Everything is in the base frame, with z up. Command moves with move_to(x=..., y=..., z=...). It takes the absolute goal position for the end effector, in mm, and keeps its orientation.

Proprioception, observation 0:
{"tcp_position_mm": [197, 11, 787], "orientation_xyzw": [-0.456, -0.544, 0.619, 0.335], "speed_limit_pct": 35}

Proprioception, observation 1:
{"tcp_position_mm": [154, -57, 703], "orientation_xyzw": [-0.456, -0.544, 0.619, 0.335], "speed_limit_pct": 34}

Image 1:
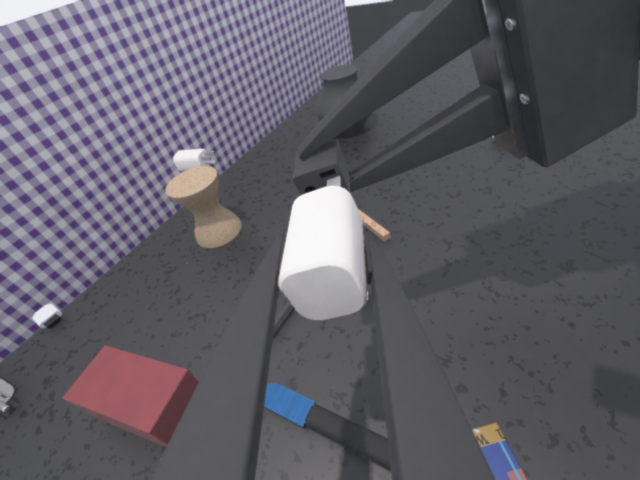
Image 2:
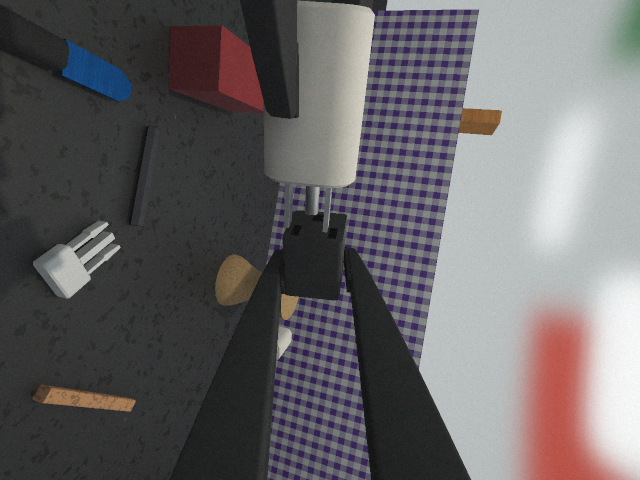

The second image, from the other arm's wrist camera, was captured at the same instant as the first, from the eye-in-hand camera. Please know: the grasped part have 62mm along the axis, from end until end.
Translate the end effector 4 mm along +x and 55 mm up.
move_to(x=158, y=-57, z=758)
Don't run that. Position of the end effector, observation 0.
[197, 11, 787]
